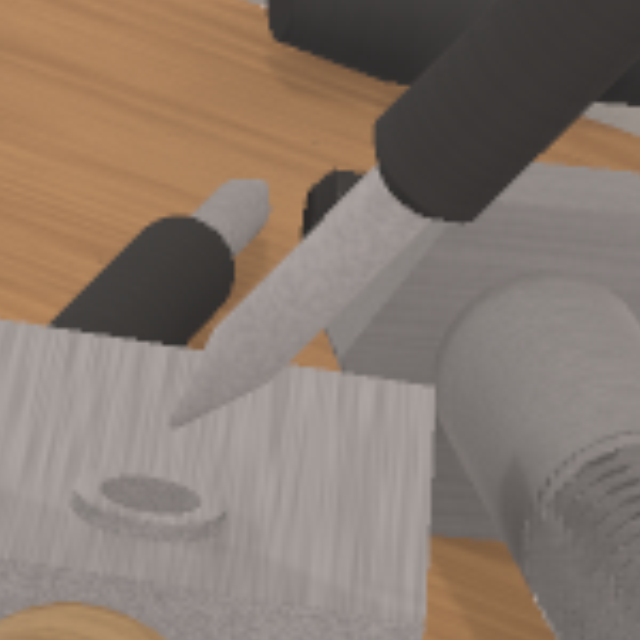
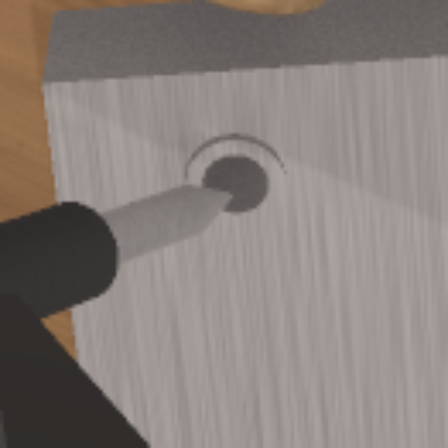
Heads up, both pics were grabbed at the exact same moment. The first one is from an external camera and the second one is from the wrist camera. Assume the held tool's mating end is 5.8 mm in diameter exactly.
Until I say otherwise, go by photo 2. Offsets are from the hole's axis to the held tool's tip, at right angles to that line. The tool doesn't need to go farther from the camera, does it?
Yes, it does.

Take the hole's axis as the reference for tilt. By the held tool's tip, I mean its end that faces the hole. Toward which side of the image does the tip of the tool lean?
Right

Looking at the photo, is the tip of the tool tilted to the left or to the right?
To the right.

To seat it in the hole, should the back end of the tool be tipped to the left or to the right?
right

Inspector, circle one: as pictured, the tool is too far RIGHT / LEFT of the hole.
Left

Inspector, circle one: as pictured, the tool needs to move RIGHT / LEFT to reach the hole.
Right

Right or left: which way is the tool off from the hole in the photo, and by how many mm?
Left, 1 mm

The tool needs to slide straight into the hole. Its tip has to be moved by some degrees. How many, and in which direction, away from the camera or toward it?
17.2 degrees, toward the camera.

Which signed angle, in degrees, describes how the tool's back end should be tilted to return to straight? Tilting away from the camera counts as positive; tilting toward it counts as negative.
+17.2°
